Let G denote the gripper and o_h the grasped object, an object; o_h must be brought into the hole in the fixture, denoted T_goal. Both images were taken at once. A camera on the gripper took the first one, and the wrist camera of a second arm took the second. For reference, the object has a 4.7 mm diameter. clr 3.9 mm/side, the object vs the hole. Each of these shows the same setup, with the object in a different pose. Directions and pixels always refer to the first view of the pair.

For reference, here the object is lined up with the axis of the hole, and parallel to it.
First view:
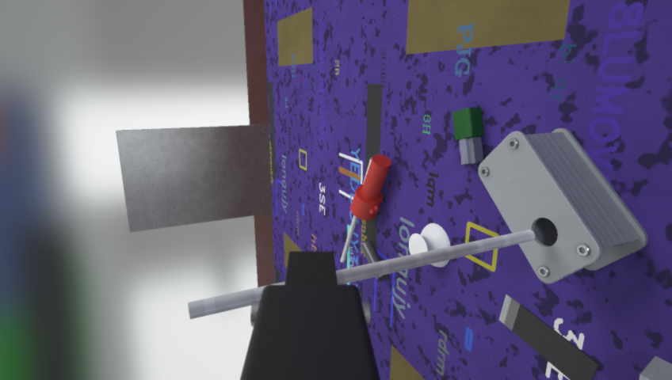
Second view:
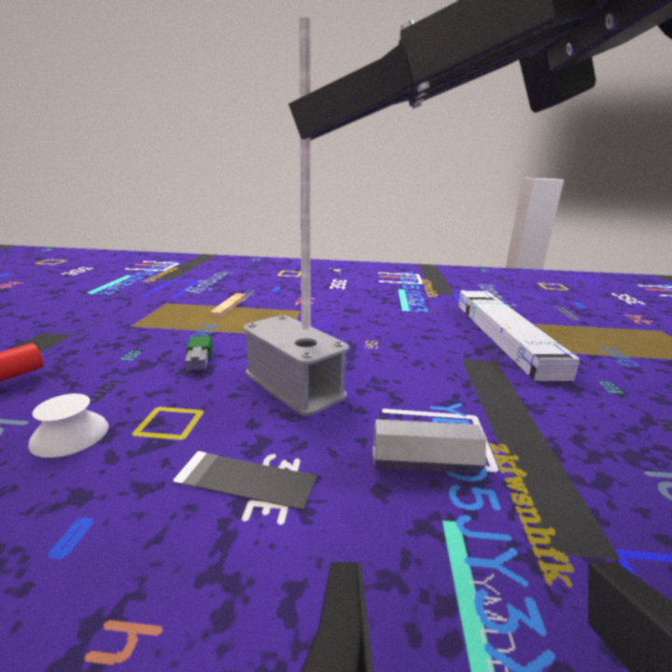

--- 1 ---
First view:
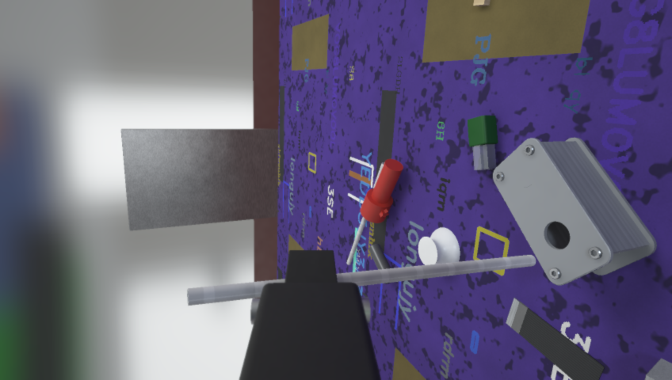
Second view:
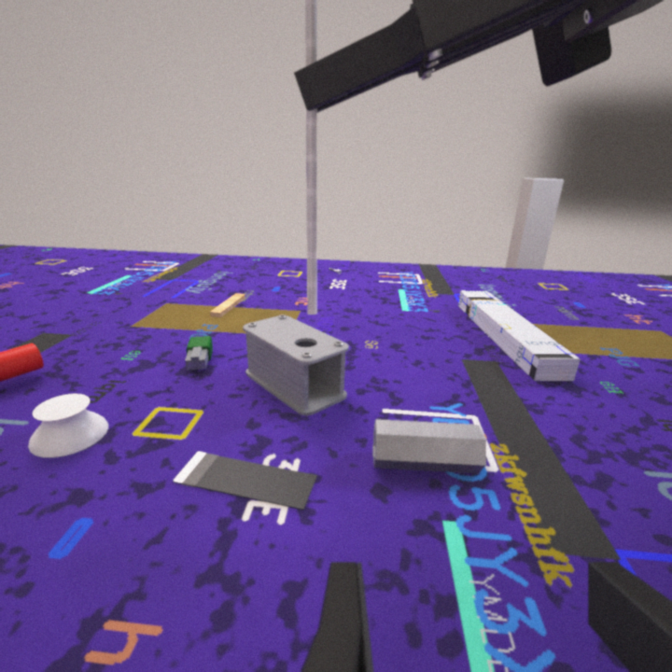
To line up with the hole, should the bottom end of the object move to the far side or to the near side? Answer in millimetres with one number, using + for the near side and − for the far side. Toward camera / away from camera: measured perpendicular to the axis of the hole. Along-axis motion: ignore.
-0.1
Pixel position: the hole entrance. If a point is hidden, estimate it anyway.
[556, 235]
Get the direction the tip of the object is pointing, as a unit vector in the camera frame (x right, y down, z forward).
[0.91, 0.00, 0.42]

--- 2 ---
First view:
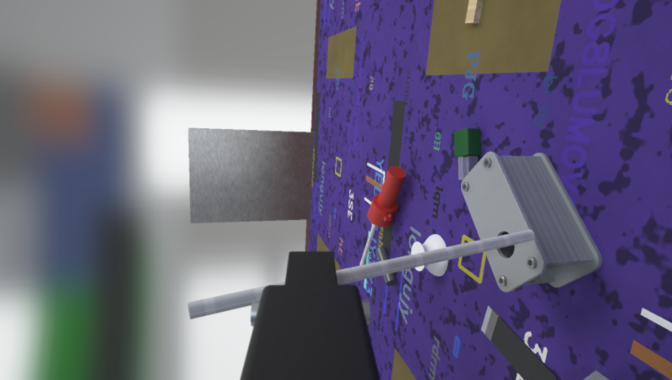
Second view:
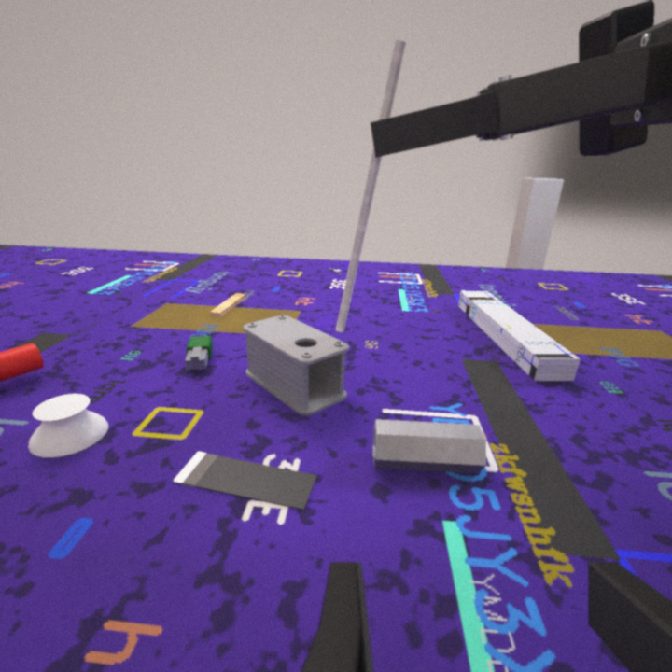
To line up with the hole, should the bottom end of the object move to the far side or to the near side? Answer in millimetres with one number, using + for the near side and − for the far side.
-20.8
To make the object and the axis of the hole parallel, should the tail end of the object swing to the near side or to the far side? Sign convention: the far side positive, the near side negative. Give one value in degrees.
7
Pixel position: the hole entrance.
[504, 244]
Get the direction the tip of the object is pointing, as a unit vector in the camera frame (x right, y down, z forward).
[0.90, -0.11, 0.42]

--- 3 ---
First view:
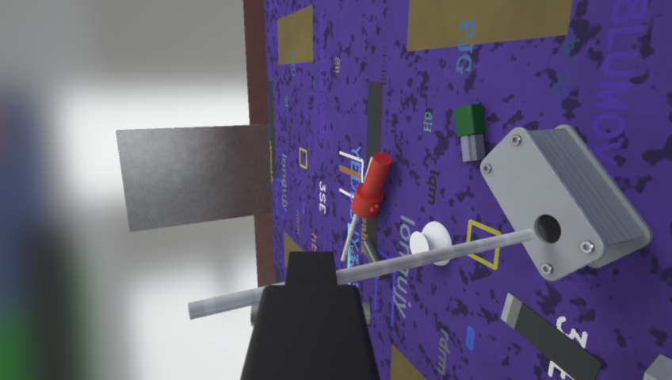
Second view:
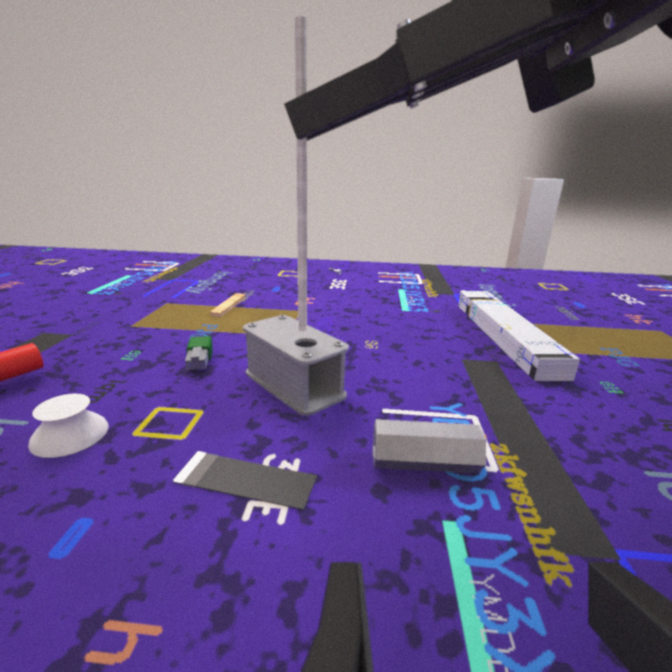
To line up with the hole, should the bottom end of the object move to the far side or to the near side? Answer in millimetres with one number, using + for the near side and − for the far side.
2.0
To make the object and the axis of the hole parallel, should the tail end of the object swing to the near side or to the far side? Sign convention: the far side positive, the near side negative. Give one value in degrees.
0
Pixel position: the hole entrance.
[547, 229]
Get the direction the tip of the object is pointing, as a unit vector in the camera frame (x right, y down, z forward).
[0.90, -0.11, 0.42]
